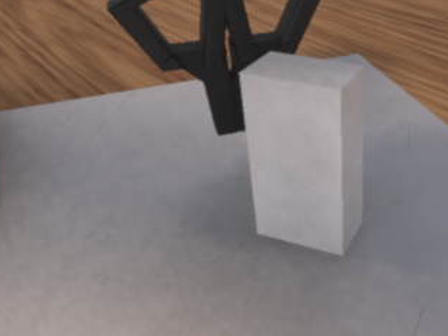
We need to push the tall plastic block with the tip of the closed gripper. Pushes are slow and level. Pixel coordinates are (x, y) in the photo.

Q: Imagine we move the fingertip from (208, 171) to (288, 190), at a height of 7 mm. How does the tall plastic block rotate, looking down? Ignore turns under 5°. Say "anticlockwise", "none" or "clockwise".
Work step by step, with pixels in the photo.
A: In the photo, it goes mostly right.
The center of mass is at (307, 155). Projected to the push's height, it's at (309, 211).
The push's line passes above the center of mass.
Pushing right, above the center of mass, turns it clockwise.
Answer: clockwise
